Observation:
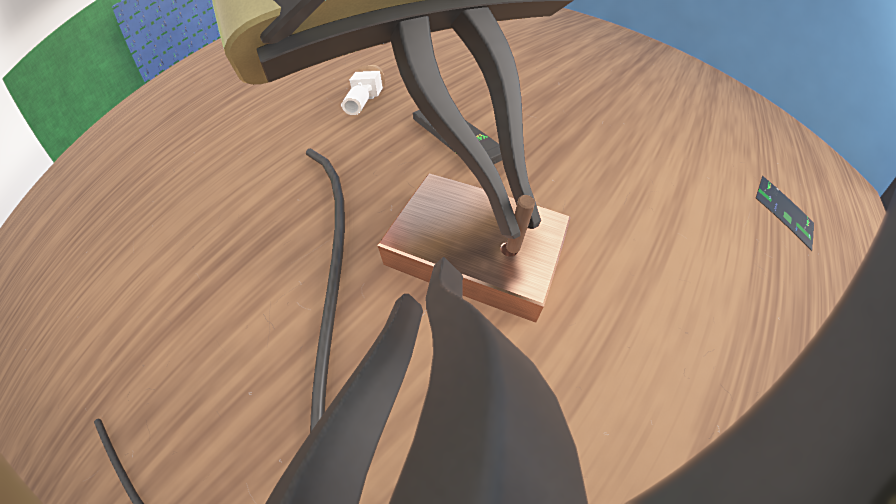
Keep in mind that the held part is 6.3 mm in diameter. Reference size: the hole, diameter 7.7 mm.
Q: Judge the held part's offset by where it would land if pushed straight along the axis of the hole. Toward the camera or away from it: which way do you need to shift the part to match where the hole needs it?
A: Away
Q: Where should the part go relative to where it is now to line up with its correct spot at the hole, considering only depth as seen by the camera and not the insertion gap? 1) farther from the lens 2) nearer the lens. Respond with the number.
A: 1
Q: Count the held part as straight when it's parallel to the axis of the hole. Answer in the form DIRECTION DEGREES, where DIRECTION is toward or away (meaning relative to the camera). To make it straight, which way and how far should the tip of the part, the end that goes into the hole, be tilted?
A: toward 4
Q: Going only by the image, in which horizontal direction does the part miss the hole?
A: Rightward
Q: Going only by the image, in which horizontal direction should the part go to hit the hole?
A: Leftward
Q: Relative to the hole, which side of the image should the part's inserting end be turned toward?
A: Right
